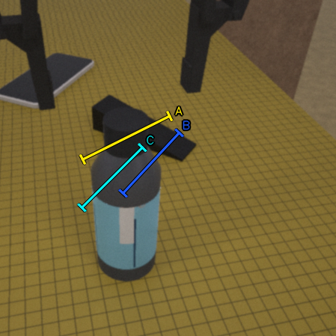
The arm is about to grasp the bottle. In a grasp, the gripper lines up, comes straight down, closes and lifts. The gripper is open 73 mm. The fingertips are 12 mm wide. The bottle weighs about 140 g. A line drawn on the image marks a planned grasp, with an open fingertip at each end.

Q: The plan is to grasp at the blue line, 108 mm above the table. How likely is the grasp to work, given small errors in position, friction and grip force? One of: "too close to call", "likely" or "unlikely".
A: unlikely
